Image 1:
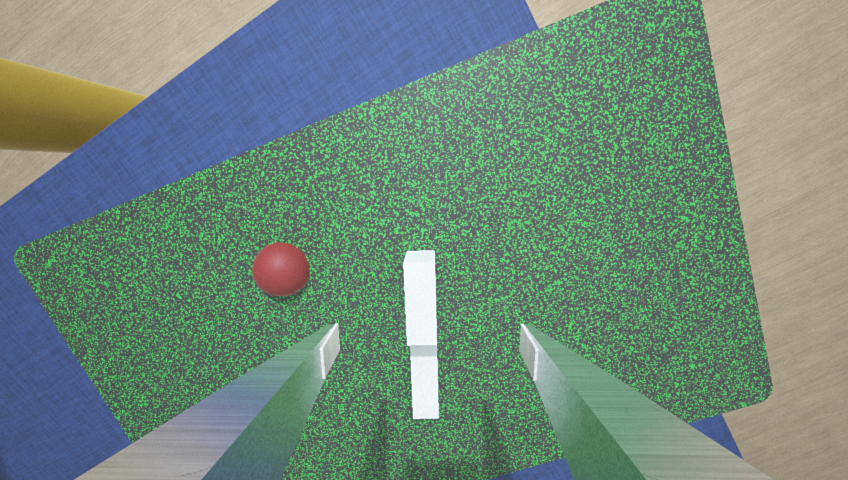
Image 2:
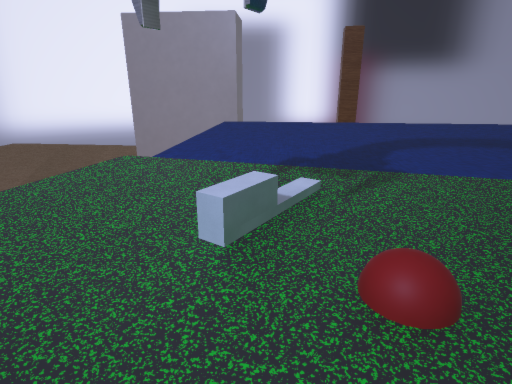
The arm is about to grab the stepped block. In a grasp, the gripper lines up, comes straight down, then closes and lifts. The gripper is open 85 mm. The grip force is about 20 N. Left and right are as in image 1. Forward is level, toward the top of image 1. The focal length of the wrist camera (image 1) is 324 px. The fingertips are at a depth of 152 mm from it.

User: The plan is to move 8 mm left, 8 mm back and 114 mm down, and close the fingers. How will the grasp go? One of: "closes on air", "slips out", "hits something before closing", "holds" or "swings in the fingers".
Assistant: holds

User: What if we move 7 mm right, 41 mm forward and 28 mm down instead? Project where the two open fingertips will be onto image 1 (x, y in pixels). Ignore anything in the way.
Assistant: [364, 240] and [525, 240]

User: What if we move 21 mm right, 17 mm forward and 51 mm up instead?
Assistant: [358, 369] and [638, 371]

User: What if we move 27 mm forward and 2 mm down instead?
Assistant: [337, 281] and [522, 281]

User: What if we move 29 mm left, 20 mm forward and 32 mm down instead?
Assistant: [302, 274] and [454, 274]

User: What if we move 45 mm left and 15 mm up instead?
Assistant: [226, 353] and [423, 354]

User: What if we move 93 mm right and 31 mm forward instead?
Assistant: [543, 276] and [739, 276]

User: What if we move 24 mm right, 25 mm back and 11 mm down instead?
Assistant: [393, 370] and [558, 371]

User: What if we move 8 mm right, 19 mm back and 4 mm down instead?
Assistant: [358, 366] and [531, 368]
